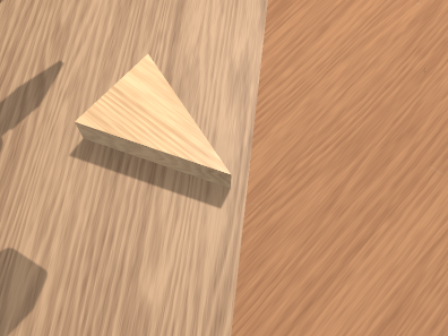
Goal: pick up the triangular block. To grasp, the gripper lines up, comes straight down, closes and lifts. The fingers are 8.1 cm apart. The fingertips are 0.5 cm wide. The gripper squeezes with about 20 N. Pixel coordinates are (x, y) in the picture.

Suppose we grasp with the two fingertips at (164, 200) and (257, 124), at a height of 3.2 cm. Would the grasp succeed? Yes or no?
No
